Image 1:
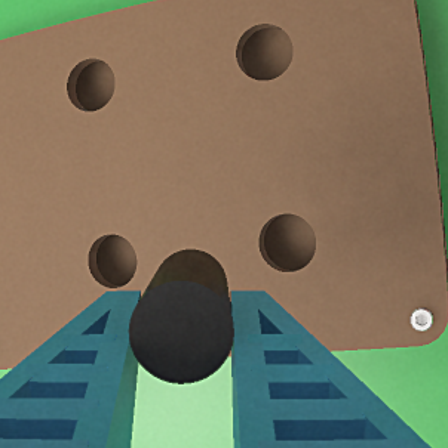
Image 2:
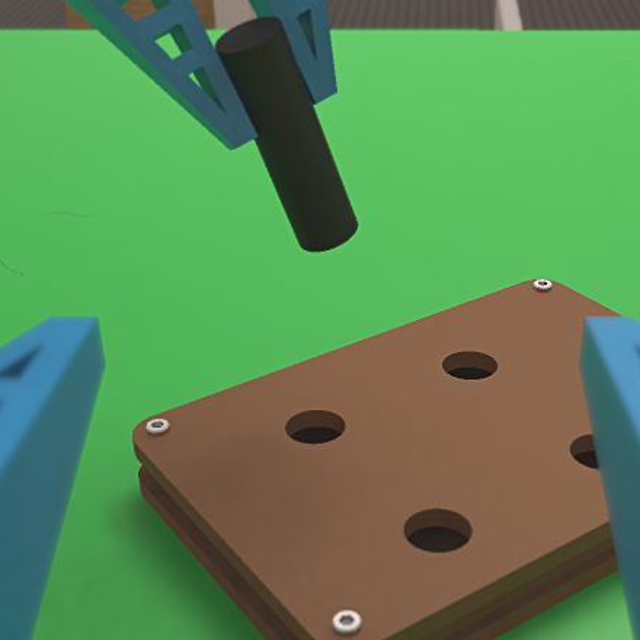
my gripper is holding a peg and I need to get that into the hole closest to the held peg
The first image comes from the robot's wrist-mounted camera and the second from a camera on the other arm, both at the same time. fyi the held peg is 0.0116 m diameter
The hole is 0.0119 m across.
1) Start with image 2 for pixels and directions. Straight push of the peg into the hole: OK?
Not yet. Swing the peg's back end 17° to the right and 8° further from the camera, pivoting on its tip. Move the peg 4.2 mm to the left and 6.5 mm nearer to the camera. Then guide it straight in.
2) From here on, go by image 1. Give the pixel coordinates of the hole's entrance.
(287, 243)
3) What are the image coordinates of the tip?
(190, 285)
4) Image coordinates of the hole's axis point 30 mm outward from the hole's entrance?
(245, 255)
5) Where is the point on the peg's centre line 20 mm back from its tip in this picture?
(186, 305)
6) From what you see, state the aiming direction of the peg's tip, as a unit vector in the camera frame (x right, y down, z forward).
[0.00, -0.21, 0.98]
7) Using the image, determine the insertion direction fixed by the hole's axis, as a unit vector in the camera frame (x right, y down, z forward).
[0.32, -0.19, 0.93]
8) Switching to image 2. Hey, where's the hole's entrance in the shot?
(315, 426)
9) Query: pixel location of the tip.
(328, 232)
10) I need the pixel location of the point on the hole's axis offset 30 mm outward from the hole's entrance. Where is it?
(308, 290)
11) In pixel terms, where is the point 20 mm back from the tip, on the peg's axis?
(290, 139)
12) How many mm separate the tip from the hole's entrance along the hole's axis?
38.4 mm
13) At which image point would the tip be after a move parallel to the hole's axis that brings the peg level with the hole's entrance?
(335, 407)
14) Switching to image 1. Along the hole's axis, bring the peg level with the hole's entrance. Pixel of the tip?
(255, 262)
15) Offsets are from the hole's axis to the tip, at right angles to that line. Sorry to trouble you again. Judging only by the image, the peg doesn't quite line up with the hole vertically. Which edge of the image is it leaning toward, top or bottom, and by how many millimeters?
Bottom, 1.9 mm
